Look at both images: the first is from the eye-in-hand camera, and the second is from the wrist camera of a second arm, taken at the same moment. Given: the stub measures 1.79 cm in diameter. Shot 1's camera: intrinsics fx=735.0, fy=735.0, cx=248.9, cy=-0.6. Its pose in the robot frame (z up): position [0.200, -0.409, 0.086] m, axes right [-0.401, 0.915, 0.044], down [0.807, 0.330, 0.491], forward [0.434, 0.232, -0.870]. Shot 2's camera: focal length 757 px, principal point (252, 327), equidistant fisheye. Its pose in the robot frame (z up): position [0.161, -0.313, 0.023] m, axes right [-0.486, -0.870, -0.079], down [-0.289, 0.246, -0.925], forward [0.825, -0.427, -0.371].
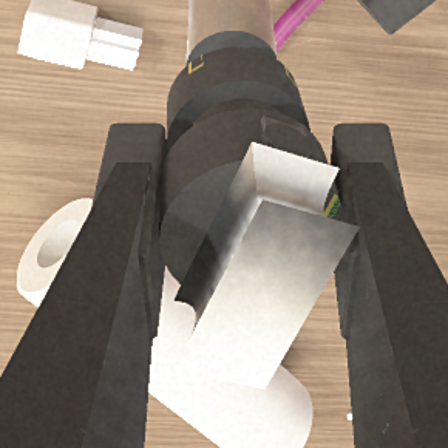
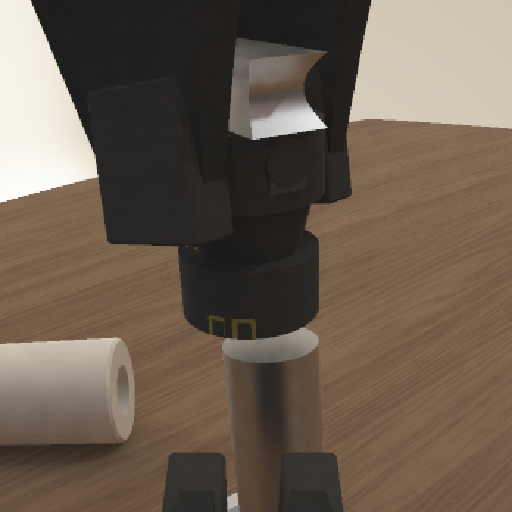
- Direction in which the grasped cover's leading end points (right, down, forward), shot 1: [-0.10, -0.40, 0.91]
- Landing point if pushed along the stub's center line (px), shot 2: (254, 339)
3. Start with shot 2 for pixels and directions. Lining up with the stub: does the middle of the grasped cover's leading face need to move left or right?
Right
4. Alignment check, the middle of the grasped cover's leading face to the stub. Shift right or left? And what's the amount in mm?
Right, 3 mm
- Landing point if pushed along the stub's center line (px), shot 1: (232, 85)
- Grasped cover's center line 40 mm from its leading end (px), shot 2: (242, 90)
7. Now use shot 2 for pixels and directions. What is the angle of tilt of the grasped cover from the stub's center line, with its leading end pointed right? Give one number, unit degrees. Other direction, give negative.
-2
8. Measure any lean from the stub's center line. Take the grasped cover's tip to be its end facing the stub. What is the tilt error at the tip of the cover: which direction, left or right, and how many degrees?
Left, 2°
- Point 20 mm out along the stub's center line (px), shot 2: (262, 237)
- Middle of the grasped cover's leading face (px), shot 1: (233, 105)
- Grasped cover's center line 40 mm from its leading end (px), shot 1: (257, 259)
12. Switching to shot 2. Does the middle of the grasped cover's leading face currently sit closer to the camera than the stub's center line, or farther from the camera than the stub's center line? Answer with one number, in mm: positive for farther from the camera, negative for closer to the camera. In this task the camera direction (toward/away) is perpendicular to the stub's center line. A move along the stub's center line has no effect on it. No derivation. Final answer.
+2
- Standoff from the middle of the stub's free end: 6 mm
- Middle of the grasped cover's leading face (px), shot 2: (251, 307)
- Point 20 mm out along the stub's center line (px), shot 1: (235, 137)
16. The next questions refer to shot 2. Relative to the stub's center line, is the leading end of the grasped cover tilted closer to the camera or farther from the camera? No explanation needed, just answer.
Farther
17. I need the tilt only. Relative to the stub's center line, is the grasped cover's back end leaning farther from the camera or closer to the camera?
Closer
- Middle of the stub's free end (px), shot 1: (232, 69)
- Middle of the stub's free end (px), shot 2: (270, 342)
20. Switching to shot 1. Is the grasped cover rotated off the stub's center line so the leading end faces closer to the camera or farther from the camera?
Farther
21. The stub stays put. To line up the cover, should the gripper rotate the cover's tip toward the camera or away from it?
Rotate the tip 5° toward the camera.
